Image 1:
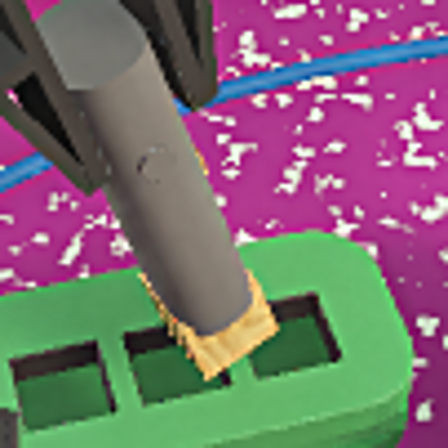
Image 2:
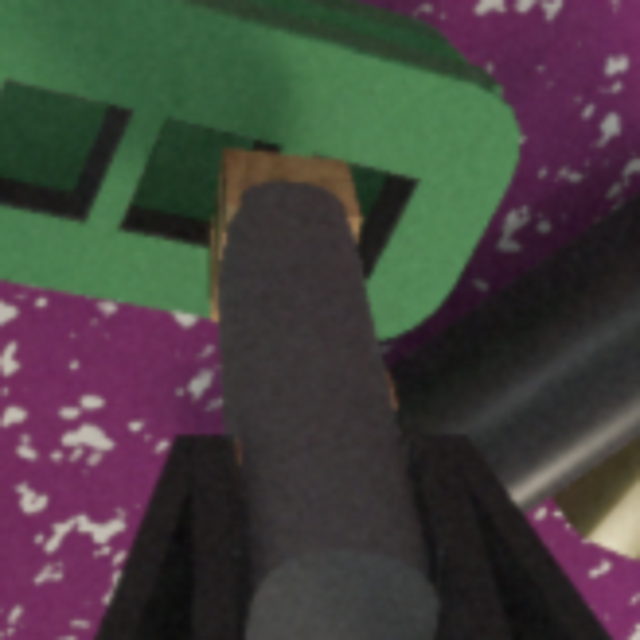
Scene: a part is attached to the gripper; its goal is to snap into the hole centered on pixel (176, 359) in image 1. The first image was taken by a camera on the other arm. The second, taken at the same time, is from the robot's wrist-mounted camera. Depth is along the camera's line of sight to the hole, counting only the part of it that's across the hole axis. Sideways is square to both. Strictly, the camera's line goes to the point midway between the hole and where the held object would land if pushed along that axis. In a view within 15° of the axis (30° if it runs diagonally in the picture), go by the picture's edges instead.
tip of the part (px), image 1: (221, 329)
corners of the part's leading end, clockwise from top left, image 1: (167, 326), (233, 280), (275, 332), (208, 379)
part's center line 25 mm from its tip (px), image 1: (182, 245)
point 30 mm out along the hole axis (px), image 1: (174, 244)
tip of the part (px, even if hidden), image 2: (276, 206)
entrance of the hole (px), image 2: (201, 187)
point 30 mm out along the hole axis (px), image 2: (279, 333)
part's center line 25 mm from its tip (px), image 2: (290, 313)
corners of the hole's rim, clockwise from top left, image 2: (168, 121), (279, 148), (231, 250), (121, 227)
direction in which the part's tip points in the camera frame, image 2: [-0.03, -0.40, 0.92]
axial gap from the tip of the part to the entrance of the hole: 3.6 mm
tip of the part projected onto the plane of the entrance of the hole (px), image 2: (266, 191)
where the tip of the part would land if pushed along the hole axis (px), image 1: (221, 342)
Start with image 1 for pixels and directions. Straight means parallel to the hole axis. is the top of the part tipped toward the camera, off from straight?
yes
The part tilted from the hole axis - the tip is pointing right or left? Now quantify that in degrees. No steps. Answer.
15.3° right
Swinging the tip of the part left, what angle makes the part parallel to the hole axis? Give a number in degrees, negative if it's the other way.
15.3
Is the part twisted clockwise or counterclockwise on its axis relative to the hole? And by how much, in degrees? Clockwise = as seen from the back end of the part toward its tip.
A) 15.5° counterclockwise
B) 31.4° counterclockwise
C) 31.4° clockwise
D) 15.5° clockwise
A
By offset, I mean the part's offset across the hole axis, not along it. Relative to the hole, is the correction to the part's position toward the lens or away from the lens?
Toward the lens
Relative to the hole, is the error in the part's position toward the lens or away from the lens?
Away from the lens
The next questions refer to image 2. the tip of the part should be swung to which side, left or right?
left
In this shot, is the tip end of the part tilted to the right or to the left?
It's tilted to the right.
